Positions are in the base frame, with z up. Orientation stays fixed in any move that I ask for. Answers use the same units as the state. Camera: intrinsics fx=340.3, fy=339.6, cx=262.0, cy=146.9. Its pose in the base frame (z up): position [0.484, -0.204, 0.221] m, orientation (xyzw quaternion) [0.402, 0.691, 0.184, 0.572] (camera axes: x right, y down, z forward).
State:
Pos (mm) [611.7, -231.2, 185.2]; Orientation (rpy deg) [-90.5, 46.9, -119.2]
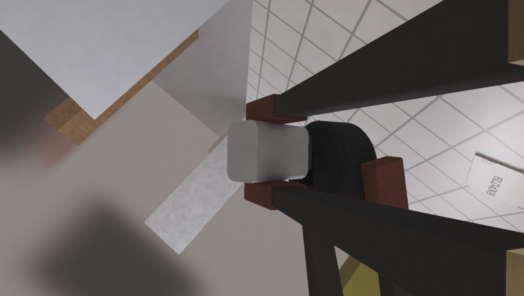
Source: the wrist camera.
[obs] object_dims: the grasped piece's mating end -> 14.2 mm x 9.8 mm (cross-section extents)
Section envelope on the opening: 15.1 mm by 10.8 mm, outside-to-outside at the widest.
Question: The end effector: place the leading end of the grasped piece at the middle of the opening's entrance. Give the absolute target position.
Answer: [615.5, -225.8, 188.4]

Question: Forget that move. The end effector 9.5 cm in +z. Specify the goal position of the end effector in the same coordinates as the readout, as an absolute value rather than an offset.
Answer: [611.7, -231.2, 280.2]

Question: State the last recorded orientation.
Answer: [-90.5, 46.9, -119.2]
